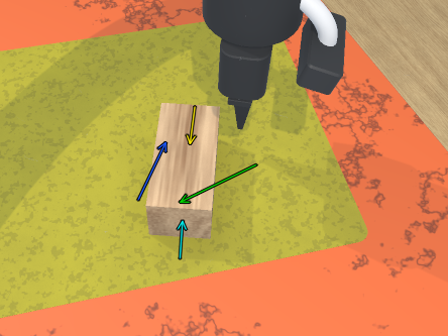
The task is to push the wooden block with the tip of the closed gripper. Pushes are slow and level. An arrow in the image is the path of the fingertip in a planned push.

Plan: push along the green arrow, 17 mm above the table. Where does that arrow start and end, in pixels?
From [256, 164] to [180, 202]

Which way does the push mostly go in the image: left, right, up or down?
left

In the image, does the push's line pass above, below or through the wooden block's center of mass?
Below it

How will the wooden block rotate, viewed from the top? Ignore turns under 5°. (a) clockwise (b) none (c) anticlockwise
a
